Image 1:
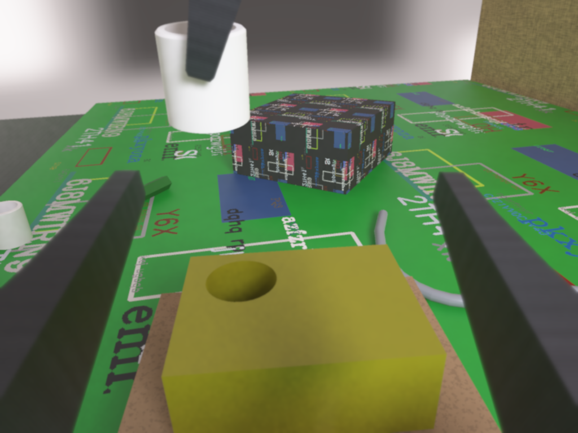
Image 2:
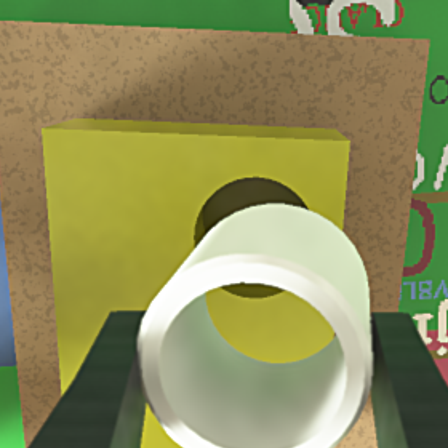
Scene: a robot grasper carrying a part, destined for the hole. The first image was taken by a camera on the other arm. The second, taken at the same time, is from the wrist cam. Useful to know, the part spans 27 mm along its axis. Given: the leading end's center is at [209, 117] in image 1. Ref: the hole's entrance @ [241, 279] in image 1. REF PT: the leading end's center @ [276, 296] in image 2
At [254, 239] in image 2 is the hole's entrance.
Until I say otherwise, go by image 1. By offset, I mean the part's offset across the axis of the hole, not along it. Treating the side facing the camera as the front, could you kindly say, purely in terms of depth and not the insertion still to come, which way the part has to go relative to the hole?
Toward the front

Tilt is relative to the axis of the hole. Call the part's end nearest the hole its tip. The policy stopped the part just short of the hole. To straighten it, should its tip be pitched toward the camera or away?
Its tip should be pitched toward the camera.

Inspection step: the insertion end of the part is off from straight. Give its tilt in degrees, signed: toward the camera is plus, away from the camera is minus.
-7°

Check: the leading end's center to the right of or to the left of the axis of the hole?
Left
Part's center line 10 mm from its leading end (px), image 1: [206, 86]
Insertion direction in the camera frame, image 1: [0.03, 0.90, 0.44]
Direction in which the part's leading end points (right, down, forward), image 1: [-0.01, 0.84, 0.55]
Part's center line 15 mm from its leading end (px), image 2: [264, 334]
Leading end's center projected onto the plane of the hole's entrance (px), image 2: [270, 215]
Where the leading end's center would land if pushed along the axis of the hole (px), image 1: [227, 276]

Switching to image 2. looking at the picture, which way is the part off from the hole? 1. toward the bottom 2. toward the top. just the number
2

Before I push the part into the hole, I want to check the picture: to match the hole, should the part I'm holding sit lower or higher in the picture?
lower
